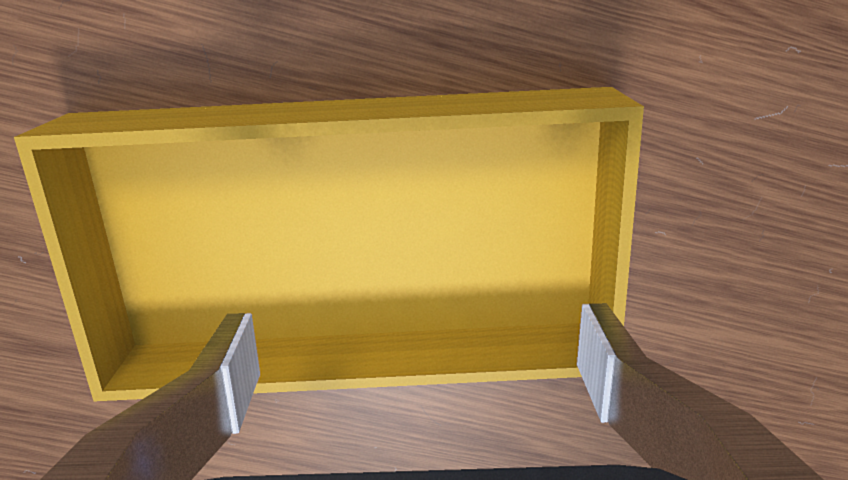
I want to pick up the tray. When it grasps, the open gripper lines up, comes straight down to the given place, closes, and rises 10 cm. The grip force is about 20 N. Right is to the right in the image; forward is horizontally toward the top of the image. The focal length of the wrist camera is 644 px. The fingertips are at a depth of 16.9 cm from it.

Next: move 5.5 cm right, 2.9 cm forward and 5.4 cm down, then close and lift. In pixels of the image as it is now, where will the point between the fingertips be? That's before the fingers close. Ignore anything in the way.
[586, 171]

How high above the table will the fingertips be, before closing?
2.1 cm

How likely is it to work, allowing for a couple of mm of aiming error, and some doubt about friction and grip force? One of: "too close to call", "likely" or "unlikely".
likely

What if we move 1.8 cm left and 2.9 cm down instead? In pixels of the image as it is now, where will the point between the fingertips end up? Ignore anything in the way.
[359, 289]

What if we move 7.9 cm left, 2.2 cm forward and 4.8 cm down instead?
[166, 200]
